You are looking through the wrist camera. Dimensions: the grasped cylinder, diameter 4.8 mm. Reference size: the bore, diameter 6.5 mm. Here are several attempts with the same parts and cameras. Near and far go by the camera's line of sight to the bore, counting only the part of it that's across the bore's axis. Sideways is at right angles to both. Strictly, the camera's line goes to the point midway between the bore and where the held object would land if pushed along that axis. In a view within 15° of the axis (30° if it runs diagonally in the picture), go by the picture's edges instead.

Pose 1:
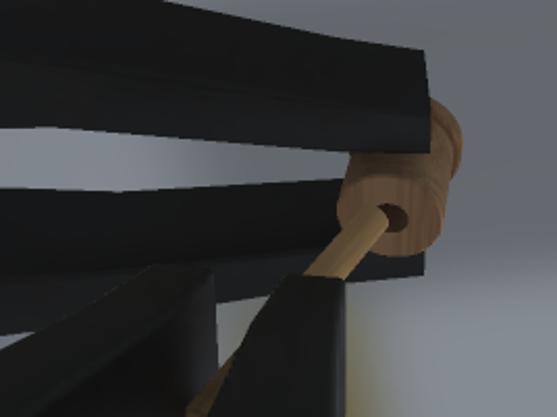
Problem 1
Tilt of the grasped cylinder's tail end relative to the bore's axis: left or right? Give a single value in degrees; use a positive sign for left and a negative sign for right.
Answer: 20
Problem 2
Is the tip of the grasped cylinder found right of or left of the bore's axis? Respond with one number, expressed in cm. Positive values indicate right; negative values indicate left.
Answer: -0.22
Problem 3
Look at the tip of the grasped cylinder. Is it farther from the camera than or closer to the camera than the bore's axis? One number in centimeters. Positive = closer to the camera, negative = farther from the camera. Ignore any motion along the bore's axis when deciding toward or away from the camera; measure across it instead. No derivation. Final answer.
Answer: 1.19
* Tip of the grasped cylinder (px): (376, 216)

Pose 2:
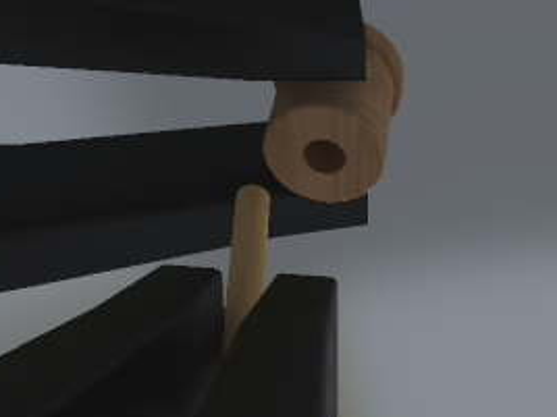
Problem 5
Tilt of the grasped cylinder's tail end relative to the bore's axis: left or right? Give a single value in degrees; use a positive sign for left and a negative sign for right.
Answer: -6
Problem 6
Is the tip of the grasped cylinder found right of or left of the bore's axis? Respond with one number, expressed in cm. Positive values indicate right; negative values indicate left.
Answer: -0.88
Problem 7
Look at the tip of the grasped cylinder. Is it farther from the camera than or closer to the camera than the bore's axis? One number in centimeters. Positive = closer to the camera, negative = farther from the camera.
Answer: -0.69
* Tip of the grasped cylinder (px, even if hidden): (253, 195)
